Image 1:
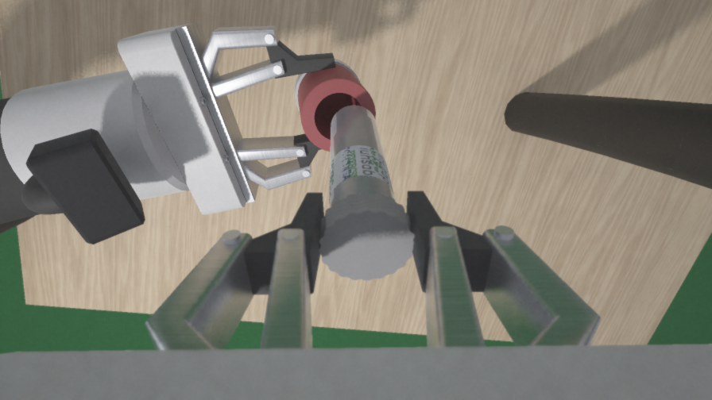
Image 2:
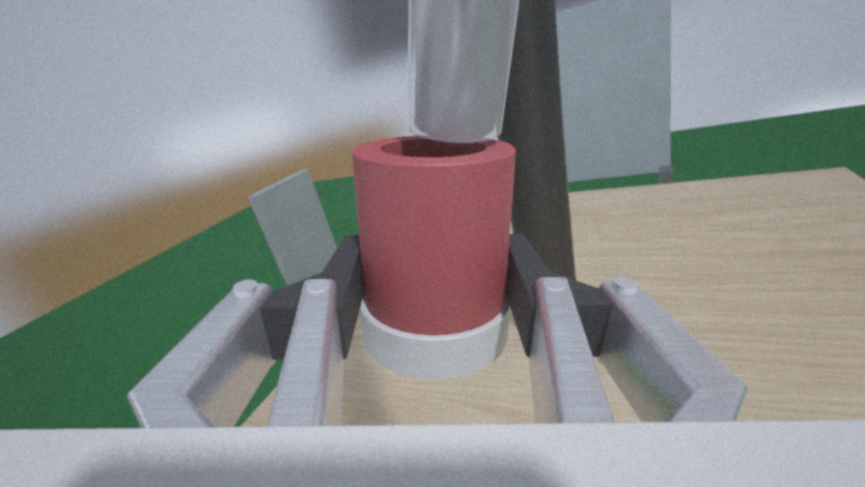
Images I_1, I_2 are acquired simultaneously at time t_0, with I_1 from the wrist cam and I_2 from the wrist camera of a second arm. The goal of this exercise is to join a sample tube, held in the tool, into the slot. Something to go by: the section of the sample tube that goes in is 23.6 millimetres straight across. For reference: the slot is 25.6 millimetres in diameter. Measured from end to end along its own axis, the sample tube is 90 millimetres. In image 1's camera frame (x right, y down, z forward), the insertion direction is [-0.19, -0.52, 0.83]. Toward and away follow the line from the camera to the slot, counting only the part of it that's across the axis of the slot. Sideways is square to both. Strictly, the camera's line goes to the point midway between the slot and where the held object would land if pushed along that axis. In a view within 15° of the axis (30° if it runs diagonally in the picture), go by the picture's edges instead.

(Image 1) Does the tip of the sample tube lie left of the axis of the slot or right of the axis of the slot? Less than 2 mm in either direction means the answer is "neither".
right

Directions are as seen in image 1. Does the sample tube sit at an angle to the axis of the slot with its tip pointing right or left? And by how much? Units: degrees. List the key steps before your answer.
Tip at (353, 126)
50 mm back along its center line: (359, 178)
If it were straight, that would be at (376, 169)
The difference has a component of 19.3 px left
At about 2.52 px/mm, that's 19.3 / 2.52 = 7.7 mm
Its tail end leans asin(7.7 / 50) = 9° that way, so its tip points right
So: right, 9°

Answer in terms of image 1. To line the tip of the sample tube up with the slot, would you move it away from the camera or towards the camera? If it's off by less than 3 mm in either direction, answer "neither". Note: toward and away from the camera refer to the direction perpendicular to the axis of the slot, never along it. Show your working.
Image 1: tip at (353, 126), slot at (339, 117)
Image 2: tip at (453, 131), slot at (433, 146)
Let g be the gap along the axis, d the offset away from image 1's camera, and s the offset to the right in image 1
s ≈ 4.7 mm
In image 1 it looks 7.1 mm out along the axis: 0.34 g + 0.94 d - 0.04 s = 7.1
In image 2 it looks 3.7 mm out along the axis: 0.99 g + 0.05 d + 0.17 s = 3.7
Solving: g = 2.6 mm, d = 6.8 mm
So: towards

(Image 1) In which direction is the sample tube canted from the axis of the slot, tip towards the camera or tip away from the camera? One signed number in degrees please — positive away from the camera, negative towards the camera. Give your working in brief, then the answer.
If it were straight, the sample tube would be seen about 22° from end-on
It's seen about 24° from end-on
Its tail end leans 24 - 22 = 2° away from the camera, so its tip points towards the camera
So: -2
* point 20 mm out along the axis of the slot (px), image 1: (345, 131)
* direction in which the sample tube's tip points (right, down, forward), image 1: [-0.05, -0.59, 0.80]
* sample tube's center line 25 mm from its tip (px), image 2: (462, 19)
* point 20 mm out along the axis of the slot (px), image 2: (432, 55)
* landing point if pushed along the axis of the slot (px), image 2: (453, 142)
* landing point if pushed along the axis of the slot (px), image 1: (352, 124)

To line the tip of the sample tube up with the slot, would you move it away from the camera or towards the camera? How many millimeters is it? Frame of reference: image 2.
towards, 6.5 mm

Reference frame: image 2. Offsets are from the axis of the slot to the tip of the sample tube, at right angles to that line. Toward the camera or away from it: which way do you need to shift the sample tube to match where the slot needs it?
Toward

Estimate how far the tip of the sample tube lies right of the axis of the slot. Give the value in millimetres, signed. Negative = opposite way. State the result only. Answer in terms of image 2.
5.0

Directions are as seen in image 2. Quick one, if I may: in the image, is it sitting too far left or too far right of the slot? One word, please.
right
